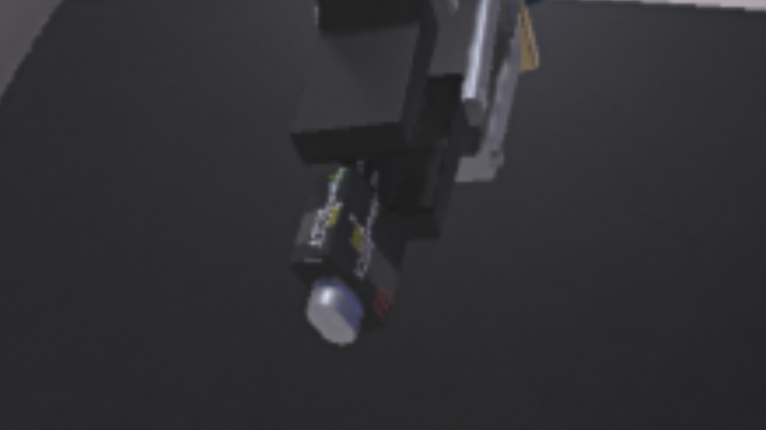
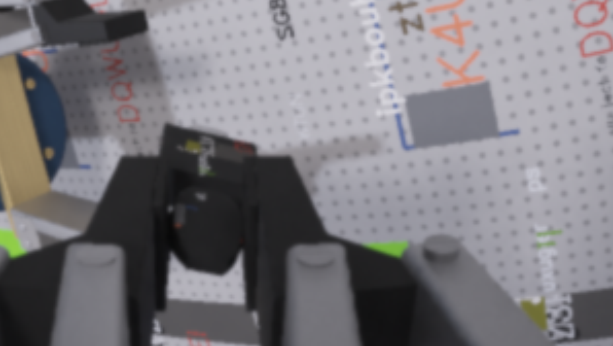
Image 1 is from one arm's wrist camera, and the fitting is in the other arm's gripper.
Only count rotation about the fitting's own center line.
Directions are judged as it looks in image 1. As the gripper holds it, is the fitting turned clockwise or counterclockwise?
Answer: counterclockwise
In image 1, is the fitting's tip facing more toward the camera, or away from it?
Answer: toward
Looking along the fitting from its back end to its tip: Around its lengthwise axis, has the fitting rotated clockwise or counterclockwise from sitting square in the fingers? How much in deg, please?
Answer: clockwise, 15 degrees
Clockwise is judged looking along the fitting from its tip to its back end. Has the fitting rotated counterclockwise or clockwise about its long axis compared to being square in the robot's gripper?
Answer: counterclockwise
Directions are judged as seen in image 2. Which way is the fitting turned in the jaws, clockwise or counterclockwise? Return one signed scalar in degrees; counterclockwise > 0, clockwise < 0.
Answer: -15
